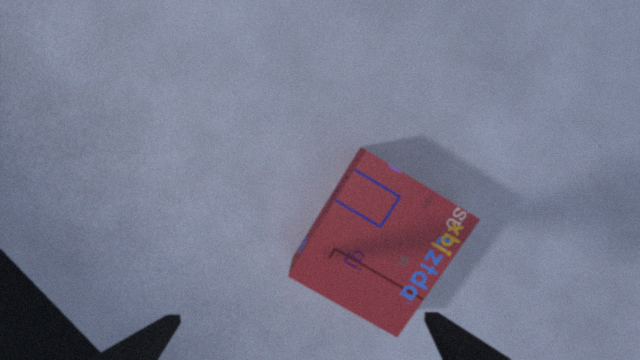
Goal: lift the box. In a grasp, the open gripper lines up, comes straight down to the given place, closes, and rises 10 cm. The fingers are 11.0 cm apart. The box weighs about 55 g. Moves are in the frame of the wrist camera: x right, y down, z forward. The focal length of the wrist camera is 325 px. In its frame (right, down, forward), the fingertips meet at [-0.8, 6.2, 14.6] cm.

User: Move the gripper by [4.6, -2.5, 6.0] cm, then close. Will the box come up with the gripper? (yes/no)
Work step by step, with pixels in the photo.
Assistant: Open fingertips: [293, 239] and [466, 237]
Their height above the table: 2.1 cm
Way in: clear.
The fingers overlap it by 1.0 cm from their tips.
Width at the pads: 9.6 cm
Once gripped, the pads press on it about 30° from head-on.
Weight: about 55 g
Center of mass: [378, 239], 0.3 cm horizontally from the middle of where it's gripped
The pads can hold that.
Answer: yes

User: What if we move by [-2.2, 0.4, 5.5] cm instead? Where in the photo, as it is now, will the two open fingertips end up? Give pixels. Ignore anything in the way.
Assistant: [182, 286] and [359, 284]

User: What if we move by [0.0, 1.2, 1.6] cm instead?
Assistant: [194, 327] and [413, 325]

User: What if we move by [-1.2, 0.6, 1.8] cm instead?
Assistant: [173, 315] and [389, 313]

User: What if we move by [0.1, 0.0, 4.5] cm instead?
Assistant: [214, 285] and [400, 283]
